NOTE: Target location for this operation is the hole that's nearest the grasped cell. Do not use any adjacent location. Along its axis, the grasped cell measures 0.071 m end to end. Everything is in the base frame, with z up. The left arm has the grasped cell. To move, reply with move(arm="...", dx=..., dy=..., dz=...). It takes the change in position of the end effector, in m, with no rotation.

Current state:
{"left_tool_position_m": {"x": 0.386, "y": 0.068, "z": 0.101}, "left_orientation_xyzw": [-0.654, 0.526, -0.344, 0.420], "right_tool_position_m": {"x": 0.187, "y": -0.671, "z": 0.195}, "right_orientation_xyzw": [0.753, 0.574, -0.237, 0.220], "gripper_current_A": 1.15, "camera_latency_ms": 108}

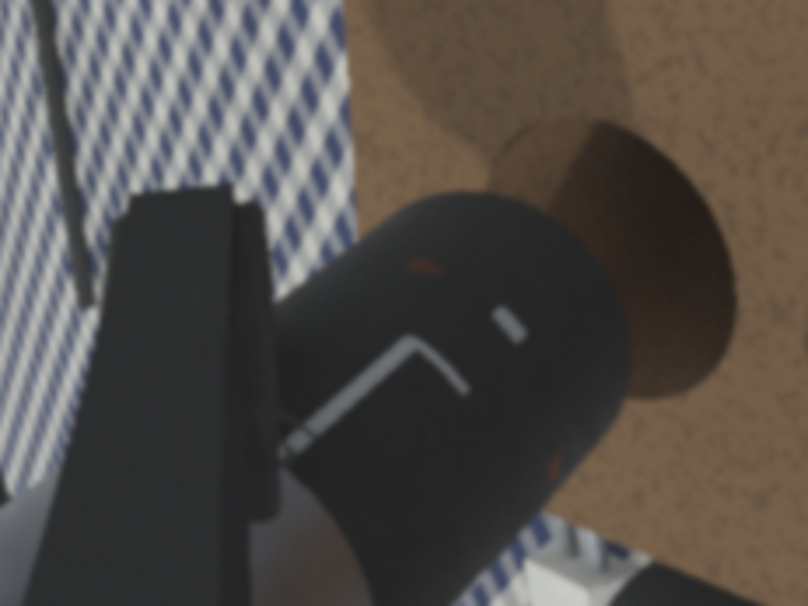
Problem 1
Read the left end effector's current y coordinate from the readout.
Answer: 0.068 m

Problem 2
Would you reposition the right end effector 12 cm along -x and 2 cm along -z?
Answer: move(arm="right", dx=-0.120, dy=0.000, dz=-0.020)
